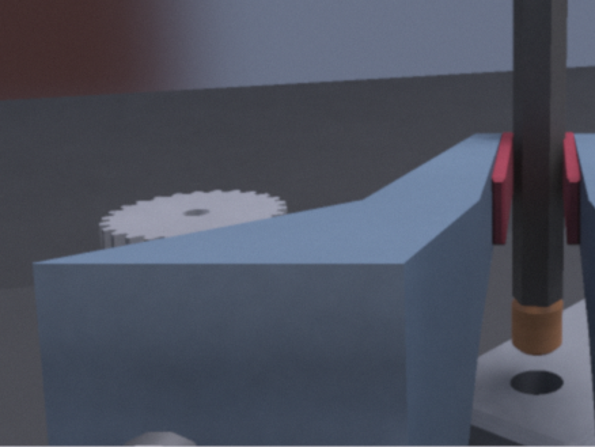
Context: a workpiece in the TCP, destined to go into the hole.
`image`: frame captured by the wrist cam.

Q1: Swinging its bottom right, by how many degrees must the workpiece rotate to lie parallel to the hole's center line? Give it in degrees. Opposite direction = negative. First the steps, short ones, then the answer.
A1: Bottom at (536, 346)
50 mm back along its center line: (539, 60)
If it were straight, that would be at (536, 58)
The difference has a component of 3.3 px right
At about 6.14 px/mm, that's 3.3 / 6.14 = 0.5 mm
Its upper end leans asin(0.5 / 50) = 1° that way, so its bottom points left
So: +1
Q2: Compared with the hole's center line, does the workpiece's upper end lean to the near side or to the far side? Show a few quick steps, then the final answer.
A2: Bottom at (536, 346)
50 mm back along its center line: (539, 60)
If it were straight, that would be at (536, 58)
The difference has a component of 1.6 px to the near side
At about 0.69 px/mm, that's 1.6 / 0.69 = 2.3 mm
Its upper end leans asin(2.3 / 50) = 3° that way, so its bottom points to the far side
So: near side
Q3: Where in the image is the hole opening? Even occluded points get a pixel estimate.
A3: (536, 382)
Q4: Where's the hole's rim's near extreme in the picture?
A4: (536, 395)
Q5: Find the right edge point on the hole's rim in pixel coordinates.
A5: (563, 382)
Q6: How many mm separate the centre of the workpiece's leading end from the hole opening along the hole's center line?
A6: 6.5 mm
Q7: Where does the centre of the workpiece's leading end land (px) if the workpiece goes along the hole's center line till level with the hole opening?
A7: (536, 382)
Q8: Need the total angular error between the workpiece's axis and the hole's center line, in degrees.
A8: 3 degrees
